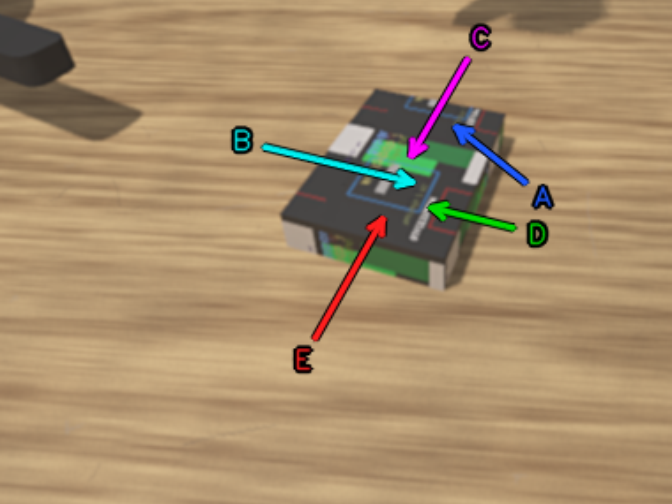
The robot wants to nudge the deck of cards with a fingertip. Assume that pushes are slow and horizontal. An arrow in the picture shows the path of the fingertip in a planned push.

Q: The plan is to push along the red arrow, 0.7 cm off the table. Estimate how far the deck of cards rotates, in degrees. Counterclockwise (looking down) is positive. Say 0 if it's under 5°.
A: 0
